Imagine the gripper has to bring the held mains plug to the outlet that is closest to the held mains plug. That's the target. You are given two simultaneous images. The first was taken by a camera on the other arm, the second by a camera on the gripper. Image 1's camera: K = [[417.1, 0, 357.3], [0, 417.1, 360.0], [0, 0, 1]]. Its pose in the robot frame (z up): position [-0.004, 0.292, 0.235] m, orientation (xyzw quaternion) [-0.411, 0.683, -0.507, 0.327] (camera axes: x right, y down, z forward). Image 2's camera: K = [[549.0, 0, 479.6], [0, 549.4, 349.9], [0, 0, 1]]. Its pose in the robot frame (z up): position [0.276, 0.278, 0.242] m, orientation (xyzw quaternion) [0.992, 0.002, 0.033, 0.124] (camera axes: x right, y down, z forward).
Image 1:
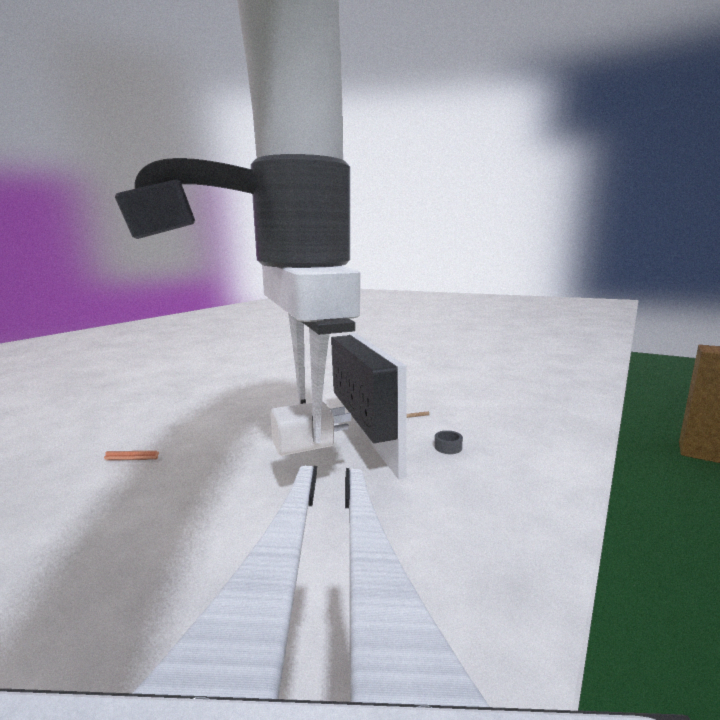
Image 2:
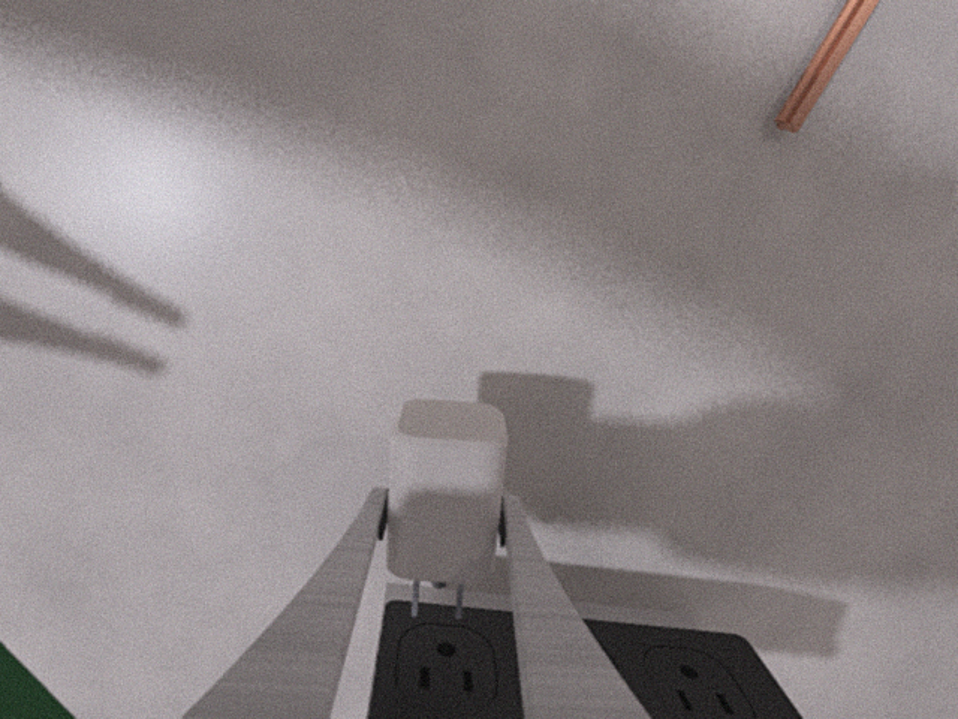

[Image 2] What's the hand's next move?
Tilt the held mains plug's back end 5 degrees right, pivoting on its tip. Turn it 2 degrees counterclockwise, as seen from its back end. Move the held mains plug 6.1 mm right and 6.2 mm to the near side. Then push it straight in.
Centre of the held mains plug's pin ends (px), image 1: [347, 419]
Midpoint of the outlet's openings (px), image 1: [365, 405]
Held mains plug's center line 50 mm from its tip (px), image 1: [285, 430]
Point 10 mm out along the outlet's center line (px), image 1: [353, 407]
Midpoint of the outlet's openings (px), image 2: [446, 664]
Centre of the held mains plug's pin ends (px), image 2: [437, 598]
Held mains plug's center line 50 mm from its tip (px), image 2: [449, 445]
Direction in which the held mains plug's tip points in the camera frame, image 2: [-0.08, 0.96, 0.26]
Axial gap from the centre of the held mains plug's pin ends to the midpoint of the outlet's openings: 16.6 mm
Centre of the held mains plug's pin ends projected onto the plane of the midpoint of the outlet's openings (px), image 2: [429, 644]
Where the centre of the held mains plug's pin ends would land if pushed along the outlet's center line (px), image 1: [367, 416]
